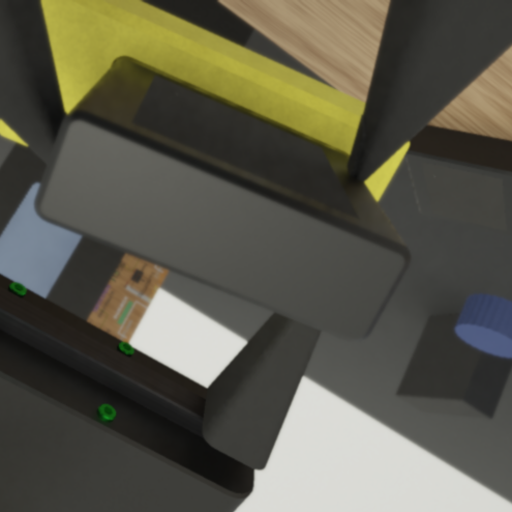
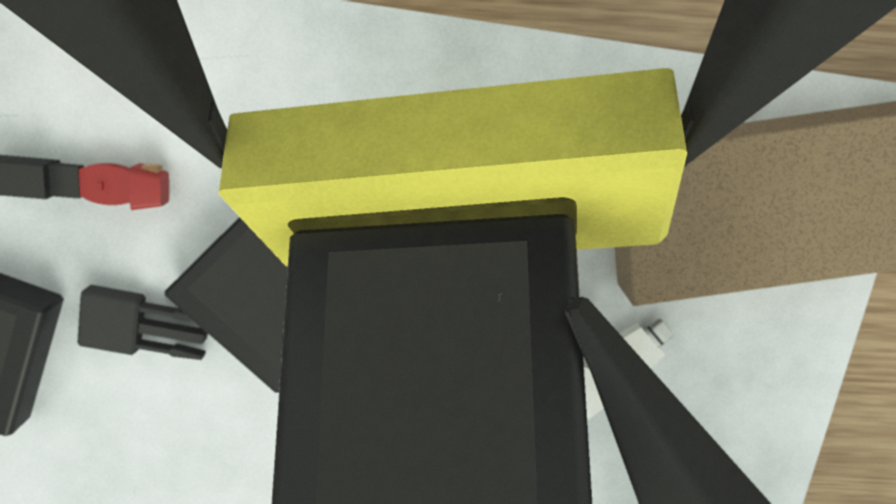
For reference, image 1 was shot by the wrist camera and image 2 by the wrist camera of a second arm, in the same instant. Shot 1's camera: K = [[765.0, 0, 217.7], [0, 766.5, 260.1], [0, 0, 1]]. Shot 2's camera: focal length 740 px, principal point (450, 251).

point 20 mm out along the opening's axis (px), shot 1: (217, 177)
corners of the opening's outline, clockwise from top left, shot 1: (116, 50), (357, 157), (318, 229), (87, 130)
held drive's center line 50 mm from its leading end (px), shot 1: (224, 226)
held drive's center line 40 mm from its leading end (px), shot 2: (433, 457)
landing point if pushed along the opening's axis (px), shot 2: (434, 229)
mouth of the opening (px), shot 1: (222, 143)
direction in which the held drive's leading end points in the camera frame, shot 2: [0.00, -0.95, 0.32]
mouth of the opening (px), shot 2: (434, 229)
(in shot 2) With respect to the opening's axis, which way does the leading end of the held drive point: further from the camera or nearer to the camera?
nearer
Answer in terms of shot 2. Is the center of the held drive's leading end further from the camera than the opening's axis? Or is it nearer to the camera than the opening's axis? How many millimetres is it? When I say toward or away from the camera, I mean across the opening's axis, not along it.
0 mm
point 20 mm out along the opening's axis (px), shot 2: (434, 331)
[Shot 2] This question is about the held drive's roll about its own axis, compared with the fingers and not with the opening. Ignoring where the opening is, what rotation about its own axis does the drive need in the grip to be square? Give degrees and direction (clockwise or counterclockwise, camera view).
23° counterclockwise
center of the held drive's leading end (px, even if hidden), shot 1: (222, 145)
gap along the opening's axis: 1 mm
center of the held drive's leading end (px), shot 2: (434, 235)
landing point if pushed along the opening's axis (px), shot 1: (222, 143)
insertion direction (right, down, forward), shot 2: [-0.01, -0.91, 0.41]
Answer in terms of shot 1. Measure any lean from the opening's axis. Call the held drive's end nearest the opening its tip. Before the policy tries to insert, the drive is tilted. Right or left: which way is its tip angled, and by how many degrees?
Left, 2 degrees
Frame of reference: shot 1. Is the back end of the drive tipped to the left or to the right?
right
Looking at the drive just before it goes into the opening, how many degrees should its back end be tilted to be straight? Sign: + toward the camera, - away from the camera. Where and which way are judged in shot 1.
-5°
